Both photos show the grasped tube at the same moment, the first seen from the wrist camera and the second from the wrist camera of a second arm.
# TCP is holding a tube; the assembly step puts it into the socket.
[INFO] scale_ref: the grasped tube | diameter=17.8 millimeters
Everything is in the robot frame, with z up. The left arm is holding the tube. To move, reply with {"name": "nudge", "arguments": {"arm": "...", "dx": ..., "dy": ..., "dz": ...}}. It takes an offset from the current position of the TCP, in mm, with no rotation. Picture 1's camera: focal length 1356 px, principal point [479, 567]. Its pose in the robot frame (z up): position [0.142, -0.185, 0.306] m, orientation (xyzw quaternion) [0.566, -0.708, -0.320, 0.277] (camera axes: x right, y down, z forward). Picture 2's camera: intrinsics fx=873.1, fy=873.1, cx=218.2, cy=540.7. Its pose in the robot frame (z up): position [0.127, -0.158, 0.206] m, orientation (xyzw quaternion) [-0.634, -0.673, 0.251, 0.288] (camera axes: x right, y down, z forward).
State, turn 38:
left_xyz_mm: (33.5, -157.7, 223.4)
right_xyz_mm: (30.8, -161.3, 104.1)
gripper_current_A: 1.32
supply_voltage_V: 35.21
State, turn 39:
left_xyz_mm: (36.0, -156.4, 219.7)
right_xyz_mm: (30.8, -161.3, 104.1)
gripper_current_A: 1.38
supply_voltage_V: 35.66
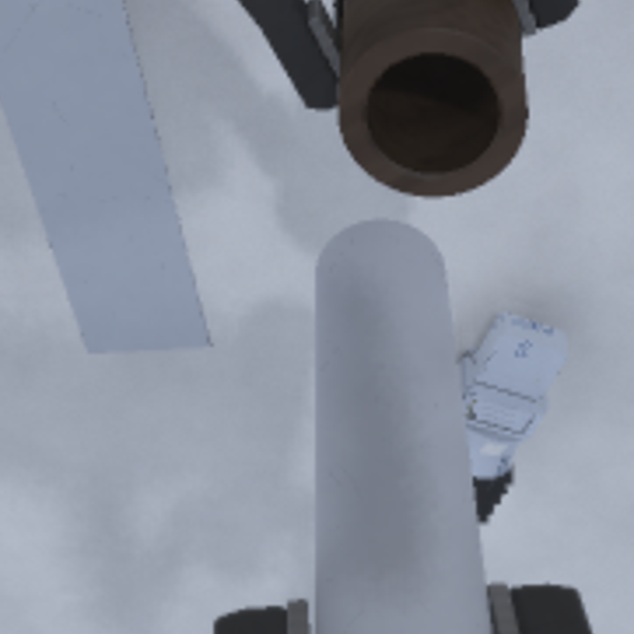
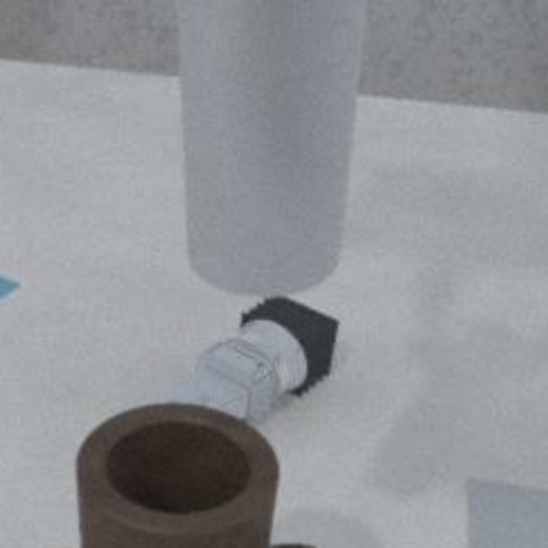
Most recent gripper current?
1.38 A

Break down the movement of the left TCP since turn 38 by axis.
(2.5, 1.3, -3.7)

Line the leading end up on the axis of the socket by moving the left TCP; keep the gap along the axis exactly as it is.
{"name": "nudge", "arguments": {"arm": "left", "dx": 4.2, "dy": -8.7, "dz": 0.0}}

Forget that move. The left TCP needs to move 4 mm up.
{"name": "nudge", "arguments": {"arm": "left", "dx": 0.0, "dy": 0.0, "dz": 4.0}}
